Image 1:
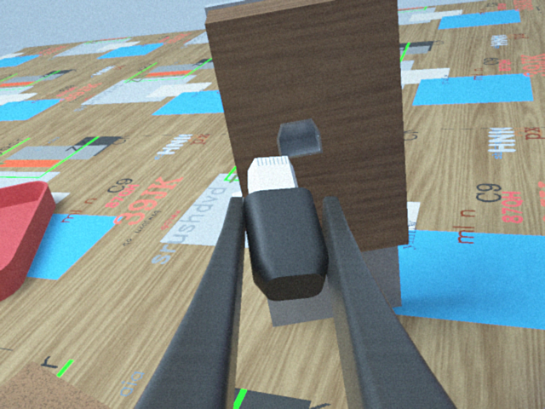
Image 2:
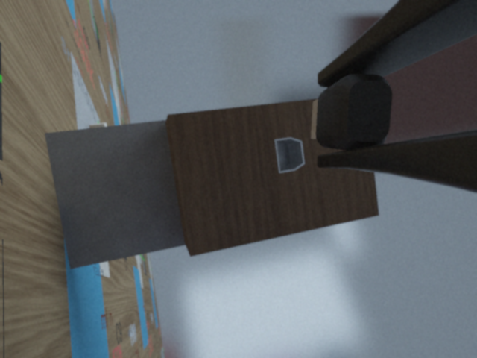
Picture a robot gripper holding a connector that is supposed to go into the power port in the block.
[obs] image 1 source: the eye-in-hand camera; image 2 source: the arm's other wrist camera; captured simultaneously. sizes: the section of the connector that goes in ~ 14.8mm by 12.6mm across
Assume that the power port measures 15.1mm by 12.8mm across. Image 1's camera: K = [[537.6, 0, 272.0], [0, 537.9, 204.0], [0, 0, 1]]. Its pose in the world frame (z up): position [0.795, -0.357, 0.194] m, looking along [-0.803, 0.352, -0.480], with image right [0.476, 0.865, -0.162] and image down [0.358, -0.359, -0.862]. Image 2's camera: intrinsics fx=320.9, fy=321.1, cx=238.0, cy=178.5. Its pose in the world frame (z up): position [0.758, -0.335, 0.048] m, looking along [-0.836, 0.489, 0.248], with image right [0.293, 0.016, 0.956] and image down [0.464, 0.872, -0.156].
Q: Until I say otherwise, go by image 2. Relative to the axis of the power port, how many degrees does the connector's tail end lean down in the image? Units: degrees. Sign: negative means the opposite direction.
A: +2
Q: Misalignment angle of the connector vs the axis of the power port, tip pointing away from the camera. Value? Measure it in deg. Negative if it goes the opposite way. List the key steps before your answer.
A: Tip at (327, 120)
30 mm back along its center line: (349, 115)
If it were straight, that would be at (377, 108)
The difference has a component of 25.2 px towards the camera
At about 2.75 px/mm, that's 25.2 / 2.75 = 9.2 mm
Its tail end leans asin(9.2 / 30) = 18° that way, so its tip points away from the camera
Final answer: +18
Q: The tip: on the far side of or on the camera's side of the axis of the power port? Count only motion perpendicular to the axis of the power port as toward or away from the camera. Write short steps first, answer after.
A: Image 2: tip at (327, 120), power port at (290, 154)
Image 1: tip at (270, 171), power port at (298, 139)
Let g be the gap along the axis, d the offset away from image 2's camera, and s the offset downward in image 2
s ≈ -11.9 mm
In image 2 it looks 15.8 mm out along the axis: 0.41 g + 0.91 d + 0.08 s = 15.8
In image 1 it looks 7.8 mm out along the axis: 0.38 g - 0.92 d + 0.06 s = 7.8
Solving: g = 32.0 mm, d = 4.0 mm
Final answer: far side
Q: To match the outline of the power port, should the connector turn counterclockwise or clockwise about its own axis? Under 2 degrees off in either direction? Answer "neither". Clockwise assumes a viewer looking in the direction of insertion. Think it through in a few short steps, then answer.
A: Across its tip, its midline runs from (326, 139) to (328, 102)
Matched to the power port, that would run from (329, 139) to (325, 102)
So it's rolled about 9° clockwise
Final answer: counterclockwise
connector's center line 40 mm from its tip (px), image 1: (290, 267)
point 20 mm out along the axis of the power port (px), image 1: (304, 160)
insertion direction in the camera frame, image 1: [-0.05, -0.48, 0.88]
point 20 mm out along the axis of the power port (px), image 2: (308, 152)
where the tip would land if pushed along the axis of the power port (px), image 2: (293, 129)
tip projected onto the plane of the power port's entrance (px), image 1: (266, 135)
